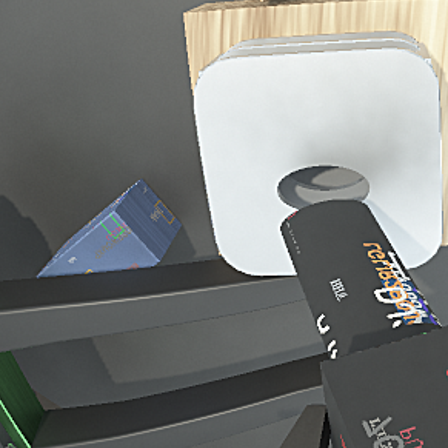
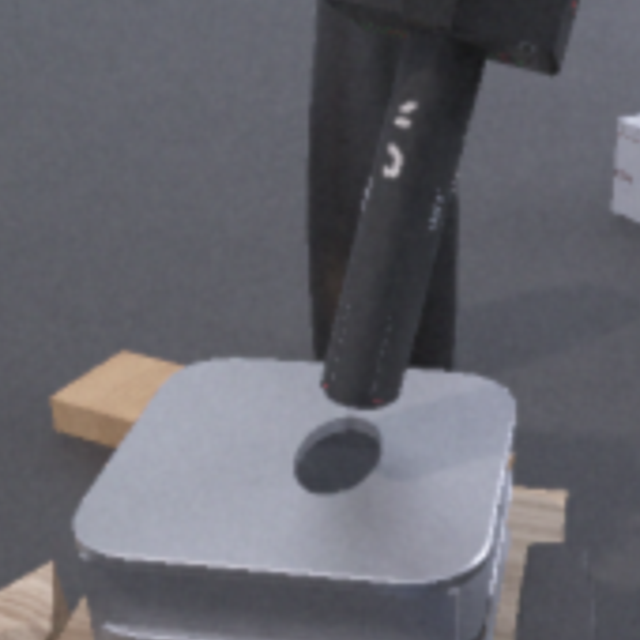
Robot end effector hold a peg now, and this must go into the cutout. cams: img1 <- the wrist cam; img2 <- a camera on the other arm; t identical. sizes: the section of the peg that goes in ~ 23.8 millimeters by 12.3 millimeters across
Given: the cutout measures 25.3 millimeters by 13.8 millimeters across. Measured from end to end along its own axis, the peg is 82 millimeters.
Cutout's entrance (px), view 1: [323, 189]
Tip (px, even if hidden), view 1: [324, 217]
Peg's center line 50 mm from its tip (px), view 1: [397, 362]
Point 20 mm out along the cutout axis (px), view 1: [317, 223]
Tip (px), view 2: [358, 396]
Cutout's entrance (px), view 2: [338, 454]
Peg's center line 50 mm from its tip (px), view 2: [437, 86]
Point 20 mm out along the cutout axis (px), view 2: [334, 342]
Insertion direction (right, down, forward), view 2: [-0.02, 0.80, 0.60]
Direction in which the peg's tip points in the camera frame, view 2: [-0.25, 0.91, 0.32]
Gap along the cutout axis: 10.3 mm
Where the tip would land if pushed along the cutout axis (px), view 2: [359, 453]
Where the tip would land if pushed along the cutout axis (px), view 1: [327, 200]
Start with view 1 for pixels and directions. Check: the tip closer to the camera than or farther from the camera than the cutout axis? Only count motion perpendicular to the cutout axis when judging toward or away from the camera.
Farther
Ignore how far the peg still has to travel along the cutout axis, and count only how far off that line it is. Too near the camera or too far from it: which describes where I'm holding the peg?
Too far from it.
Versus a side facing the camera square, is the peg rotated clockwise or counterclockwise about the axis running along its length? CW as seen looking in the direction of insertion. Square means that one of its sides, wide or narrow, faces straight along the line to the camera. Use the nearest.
Clockwise
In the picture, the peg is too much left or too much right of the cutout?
Too much right
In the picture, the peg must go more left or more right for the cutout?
More left
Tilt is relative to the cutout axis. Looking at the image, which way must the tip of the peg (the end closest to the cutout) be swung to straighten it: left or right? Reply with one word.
right
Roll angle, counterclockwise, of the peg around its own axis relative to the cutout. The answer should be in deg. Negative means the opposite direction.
-1
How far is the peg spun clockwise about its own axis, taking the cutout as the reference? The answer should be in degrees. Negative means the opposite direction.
+1
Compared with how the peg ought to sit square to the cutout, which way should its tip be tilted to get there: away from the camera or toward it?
Away from the camera
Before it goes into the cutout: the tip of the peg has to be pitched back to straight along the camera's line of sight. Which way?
Away from the lens
